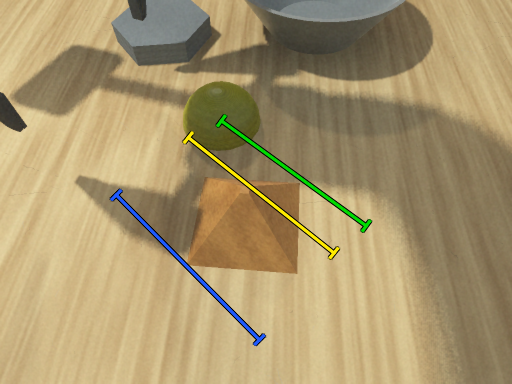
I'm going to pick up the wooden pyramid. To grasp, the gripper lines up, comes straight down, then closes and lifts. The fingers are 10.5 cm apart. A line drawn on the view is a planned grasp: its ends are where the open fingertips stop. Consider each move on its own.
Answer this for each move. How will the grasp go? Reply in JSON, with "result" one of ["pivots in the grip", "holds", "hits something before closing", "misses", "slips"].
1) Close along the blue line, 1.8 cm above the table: {"result": "misses"}
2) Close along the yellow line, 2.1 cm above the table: {"result": "slips"}
